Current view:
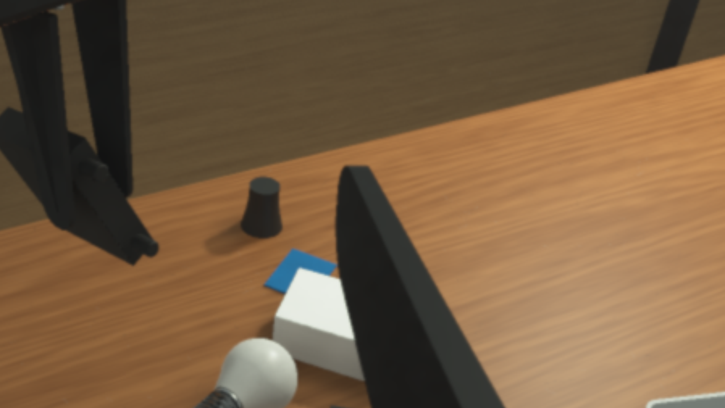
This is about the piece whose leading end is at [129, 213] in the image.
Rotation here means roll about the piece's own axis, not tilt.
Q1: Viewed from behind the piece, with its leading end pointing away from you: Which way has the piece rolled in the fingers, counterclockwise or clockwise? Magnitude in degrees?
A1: Clockwise, 25°
